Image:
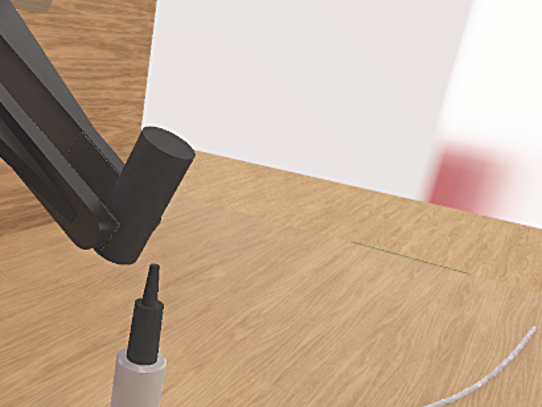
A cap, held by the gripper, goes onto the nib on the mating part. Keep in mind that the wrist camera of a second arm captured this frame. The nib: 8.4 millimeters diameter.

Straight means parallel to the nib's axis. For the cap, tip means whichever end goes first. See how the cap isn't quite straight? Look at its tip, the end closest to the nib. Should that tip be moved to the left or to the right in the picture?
Right

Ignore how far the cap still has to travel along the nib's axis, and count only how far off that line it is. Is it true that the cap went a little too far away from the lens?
No

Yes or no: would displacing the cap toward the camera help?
No

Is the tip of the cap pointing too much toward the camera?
No

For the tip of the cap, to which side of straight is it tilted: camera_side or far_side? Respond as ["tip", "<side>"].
["tip", "far_side"]

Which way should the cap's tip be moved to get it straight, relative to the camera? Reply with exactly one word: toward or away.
toward

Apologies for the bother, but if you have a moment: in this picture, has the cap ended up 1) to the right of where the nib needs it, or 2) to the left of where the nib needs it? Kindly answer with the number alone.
2
